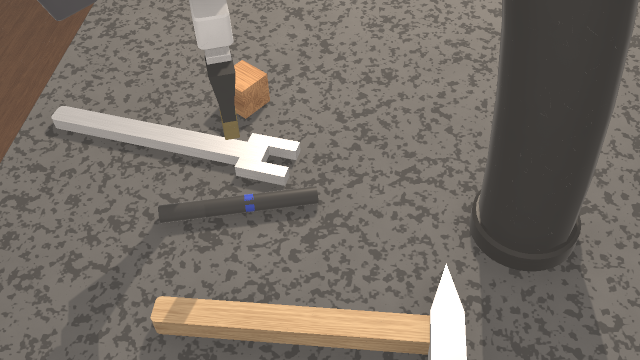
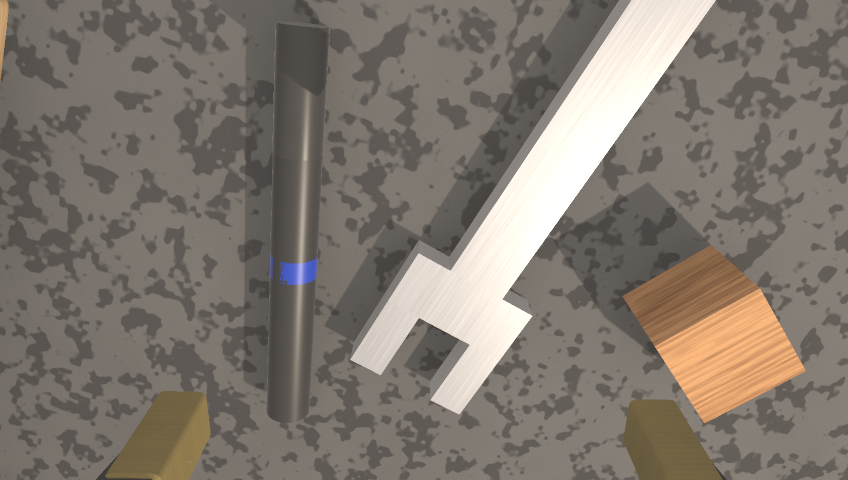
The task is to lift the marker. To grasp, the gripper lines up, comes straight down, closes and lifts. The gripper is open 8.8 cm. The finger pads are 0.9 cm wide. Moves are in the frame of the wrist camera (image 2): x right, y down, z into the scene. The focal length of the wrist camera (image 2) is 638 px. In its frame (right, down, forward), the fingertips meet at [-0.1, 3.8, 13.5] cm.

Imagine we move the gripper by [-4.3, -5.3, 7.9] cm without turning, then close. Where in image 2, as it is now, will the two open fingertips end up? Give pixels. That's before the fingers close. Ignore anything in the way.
[161, 193] and [424, 197]

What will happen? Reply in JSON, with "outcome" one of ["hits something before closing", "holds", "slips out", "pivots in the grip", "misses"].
{"outcome": "holds"}

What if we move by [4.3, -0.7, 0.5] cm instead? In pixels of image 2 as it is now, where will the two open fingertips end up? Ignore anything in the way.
[411, 377] and [812, 384]
